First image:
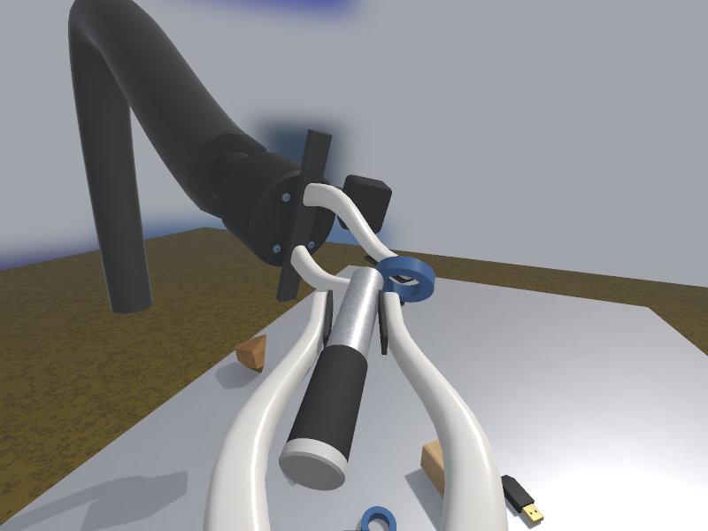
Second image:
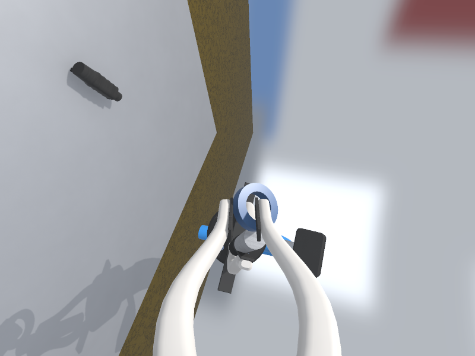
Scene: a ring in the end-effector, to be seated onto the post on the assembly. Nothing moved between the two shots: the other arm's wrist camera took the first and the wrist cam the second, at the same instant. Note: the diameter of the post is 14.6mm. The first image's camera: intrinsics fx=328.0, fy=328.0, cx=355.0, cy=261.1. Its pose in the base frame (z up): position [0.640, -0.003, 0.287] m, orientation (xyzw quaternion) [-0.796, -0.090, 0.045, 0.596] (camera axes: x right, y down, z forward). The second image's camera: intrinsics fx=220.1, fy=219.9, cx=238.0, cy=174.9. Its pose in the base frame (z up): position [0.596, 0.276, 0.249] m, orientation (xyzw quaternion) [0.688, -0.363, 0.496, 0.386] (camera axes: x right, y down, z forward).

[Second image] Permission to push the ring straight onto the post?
Not yet. Tilt the ring's back end 21° to the left and 2° toward the top of the picture, pivoting on its leading end. Shift the ring 3.1 mm to the right and 16.8 mm toward the bottom of the picture. Then push it straight on.
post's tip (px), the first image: (367, 280)
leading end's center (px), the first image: (402, 286)
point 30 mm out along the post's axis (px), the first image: (377, 247)
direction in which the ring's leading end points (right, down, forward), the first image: [-0.23, 0.79, -0.58]
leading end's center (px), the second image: (252, 208)
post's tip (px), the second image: (255, 237)
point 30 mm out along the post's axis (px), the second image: (268, 230)
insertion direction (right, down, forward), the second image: [-0.15, 0.38, 0.91]
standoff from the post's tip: 7.9 mm
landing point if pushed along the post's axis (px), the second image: (250, 210)
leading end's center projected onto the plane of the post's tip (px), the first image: (401, 296)
